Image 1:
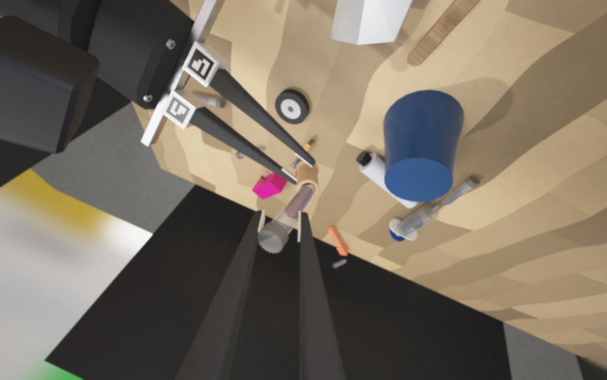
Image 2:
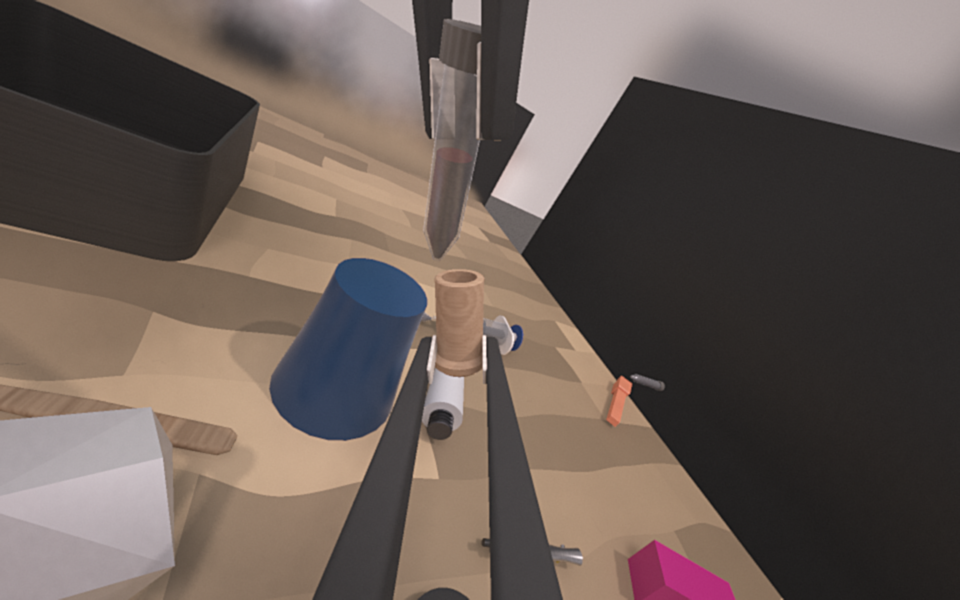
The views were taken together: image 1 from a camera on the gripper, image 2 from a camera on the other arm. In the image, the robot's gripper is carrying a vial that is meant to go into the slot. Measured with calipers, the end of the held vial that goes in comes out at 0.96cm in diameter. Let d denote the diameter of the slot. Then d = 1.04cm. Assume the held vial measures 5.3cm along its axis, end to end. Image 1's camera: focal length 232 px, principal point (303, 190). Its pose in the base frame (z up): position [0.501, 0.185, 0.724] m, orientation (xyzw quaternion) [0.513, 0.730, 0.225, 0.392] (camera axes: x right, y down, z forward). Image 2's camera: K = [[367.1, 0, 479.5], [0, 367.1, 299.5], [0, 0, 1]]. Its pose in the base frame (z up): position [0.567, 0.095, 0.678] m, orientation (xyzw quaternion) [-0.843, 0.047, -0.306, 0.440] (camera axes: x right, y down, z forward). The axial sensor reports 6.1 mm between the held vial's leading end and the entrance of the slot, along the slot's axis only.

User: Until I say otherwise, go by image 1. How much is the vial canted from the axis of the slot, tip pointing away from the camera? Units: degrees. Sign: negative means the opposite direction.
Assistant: 4

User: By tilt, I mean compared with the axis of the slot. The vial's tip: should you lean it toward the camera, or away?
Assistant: toward

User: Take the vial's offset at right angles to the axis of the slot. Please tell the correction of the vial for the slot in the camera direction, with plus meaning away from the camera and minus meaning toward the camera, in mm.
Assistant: +6 mm

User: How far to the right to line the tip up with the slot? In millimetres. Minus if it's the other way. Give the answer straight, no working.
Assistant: -2

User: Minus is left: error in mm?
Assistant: 2 mm
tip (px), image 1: (311, 186)
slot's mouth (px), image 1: (307, 189)
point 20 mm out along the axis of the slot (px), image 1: (308, 208)
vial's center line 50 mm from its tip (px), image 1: (272, 237)
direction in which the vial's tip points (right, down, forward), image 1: [0.36, -0.46, 0.81]
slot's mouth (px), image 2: (459, 276)
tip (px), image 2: (437, 258)
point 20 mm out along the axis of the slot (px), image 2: (459, 206)
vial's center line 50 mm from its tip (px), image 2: (473, 47)
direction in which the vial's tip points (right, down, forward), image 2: [-0.21, 0.72, 0.66]
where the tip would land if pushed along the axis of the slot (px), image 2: (437, 279)
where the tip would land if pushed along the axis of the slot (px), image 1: (310, 181)

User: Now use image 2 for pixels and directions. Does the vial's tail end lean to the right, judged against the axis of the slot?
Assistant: yes

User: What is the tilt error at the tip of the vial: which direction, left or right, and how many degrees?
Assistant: Left, 10°
